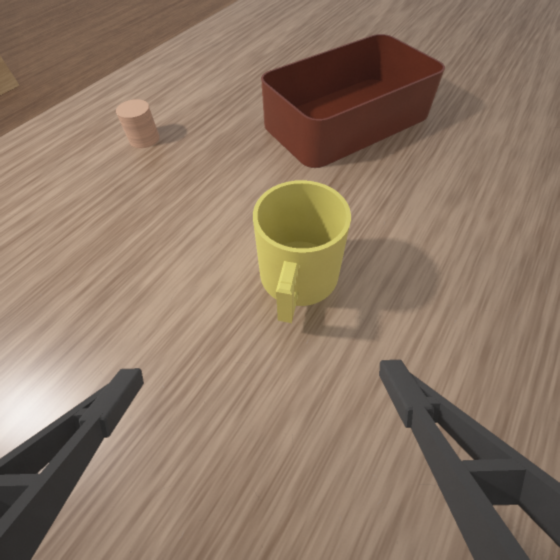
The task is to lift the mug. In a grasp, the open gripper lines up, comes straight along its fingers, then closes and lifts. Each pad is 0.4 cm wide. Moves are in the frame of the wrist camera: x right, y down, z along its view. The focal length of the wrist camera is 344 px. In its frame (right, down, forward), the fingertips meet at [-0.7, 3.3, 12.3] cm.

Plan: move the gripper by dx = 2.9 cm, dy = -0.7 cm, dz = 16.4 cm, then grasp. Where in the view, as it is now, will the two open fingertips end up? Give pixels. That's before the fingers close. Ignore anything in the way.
[256, 312] and [357, 309]

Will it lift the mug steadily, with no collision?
Yes.
